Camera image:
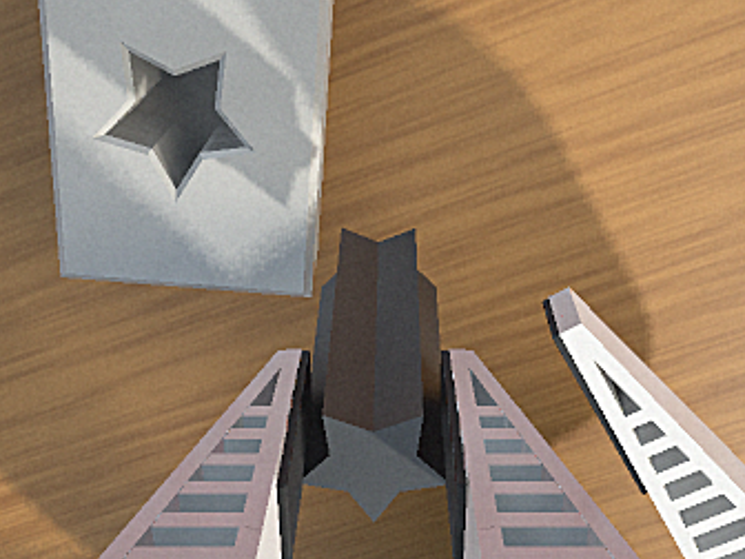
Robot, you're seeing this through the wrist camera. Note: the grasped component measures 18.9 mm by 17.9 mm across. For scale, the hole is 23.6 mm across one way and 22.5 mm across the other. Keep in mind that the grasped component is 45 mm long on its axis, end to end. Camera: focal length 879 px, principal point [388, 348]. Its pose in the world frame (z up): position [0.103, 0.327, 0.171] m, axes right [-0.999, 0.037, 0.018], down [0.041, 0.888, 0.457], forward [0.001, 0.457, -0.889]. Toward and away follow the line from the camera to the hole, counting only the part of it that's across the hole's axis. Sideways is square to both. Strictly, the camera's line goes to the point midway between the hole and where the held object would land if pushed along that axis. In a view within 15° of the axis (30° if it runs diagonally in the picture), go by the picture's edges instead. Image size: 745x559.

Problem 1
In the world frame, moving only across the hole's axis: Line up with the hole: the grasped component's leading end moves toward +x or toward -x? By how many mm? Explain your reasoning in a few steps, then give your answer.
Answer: Move to the right ≈ -38.9 mm, along [-0.93, 0.38, 0.00]
Move away from the viewer ≈ -8.4 mm, along [0.38, 0.93, 0.00]
x: -38.9 × -0.93 + -8.4 × 0.38 = 33.0 mm
=> +x, 33.0 mm
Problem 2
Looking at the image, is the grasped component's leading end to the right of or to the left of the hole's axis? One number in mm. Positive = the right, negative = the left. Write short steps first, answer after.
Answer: Tip at [378, 271], hole at [174, 119]
Gap along the axis ≈ 15.0 mm
Pushed straight in, it lands at [378, 239]
Its miss has a component of 230.2 px to the right
Scale that way ≈ 5.92 px/mm
Offset = 230.2 / 5.92 = 38.9 mm
=> +38.9
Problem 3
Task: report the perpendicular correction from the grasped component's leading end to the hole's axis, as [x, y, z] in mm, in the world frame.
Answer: [32.8, -22.5, 0.0]
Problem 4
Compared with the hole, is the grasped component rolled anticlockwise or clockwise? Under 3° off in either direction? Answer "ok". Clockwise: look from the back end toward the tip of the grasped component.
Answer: Anticlockwise
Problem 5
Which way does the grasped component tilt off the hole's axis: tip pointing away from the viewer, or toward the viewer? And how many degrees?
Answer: Toward, 9°
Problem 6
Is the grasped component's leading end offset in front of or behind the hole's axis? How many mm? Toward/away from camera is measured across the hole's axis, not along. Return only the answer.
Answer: Behind, 8.4 mm
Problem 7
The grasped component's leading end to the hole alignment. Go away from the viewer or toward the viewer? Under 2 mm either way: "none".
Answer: Toward
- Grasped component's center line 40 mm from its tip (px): [374, 437]
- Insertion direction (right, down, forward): [-0.02, -0.46, 0.89]
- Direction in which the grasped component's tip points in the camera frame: [0.01, -0.59, 0.81]
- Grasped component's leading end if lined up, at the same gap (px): [154, 141]
